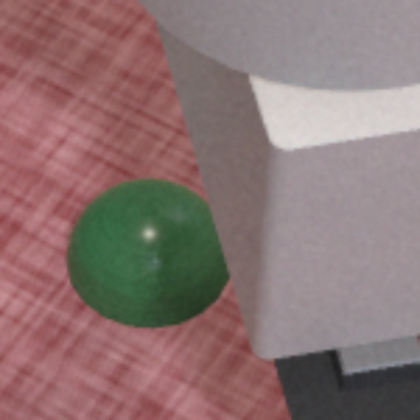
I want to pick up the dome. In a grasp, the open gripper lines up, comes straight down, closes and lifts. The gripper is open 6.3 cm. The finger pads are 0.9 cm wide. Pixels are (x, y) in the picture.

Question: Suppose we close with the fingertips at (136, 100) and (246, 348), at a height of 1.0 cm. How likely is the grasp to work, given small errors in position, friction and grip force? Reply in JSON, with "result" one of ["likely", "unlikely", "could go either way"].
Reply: {"result": "could go either way"}
